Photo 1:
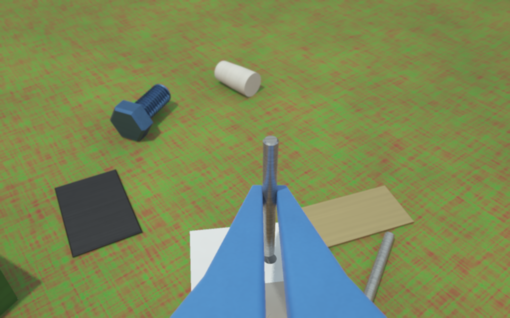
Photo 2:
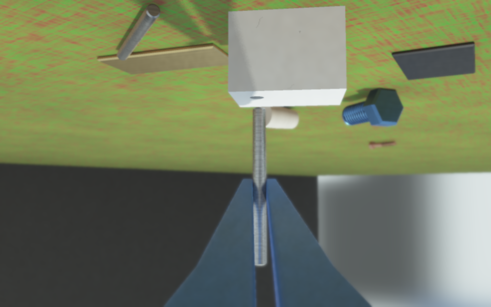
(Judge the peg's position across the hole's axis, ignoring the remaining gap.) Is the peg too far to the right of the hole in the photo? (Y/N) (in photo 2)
Y

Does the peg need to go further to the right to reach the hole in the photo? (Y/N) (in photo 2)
N

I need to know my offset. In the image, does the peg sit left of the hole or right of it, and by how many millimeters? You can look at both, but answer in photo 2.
Right of it, 0.7 mm
